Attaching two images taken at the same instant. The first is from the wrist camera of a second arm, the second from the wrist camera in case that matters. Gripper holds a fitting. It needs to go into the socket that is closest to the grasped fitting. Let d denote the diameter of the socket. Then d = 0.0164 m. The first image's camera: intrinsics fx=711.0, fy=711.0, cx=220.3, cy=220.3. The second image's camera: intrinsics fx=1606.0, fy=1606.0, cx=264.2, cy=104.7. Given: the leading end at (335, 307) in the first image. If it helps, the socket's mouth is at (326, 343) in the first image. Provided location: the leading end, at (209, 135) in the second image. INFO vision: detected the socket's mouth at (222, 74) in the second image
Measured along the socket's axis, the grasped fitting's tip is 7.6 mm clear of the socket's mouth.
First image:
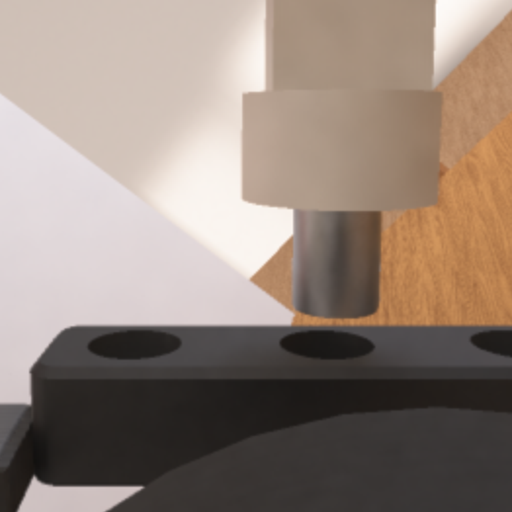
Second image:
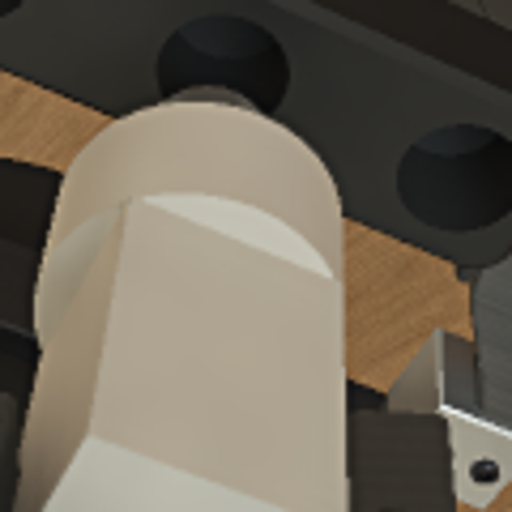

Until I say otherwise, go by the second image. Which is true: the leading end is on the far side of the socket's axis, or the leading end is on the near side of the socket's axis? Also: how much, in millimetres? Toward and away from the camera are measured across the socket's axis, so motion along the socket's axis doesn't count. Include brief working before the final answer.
The second image: leading end at (209, 135), socket at (222, 74)
The first image: leading end at (335, 307), socket at (326, 343)
Let g be the gap along the axis, d the offset away from the second image's camera, and s the offset to the right in the second image
s ≈ -0.7 mm
In the second image it looks 7.4 mm out along the axis: 0.51 g + 0.86 d = 7.4
In the first image it looks 6.0 mm out along the axis: 0.95 g - 0.27 d + 0.14 s = 6.0
Solving: g = 7.6 mm, d = 4.1 mm
Answer: 4.1 mm to the far side

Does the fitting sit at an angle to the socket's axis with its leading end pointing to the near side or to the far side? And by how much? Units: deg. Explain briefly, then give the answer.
Leading end at (209, 135)
50 mm back along its center line: (177, 424)
If it were straight, that would be at (175, 424)
The difference has a component of 0.3 px to the near side
At about 8.08 px/mm, that's 0.3 / 8.08 = 0.0 mm
Its back end leans asin(0.0 / 50) = 0° that way
Answer: 0 degrees

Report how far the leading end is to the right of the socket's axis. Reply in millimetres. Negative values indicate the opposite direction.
-0.7

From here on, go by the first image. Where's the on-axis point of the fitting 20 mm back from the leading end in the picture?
(337, 187)

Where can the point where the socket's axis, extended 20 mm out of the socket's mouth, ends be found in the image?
(328, 230)

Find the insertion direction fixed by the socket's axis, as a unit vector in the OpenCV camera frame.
[0.00, 0.99, 0.14]

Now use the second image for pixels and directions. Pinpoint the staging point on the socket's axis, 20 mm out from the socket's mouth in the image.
(212, 164)

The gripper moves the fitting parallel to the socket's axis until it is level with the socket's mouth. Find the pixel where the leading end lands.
(213, 102)

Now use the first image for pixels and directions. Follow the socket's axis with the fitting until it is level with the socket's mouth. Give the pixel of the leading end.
(334, 351)

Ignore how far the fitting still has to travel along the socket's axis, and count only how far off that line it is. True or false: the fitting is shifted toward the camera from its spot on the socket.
True

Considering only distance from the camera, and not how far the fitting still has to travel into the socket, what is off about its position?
It is too close to the camera
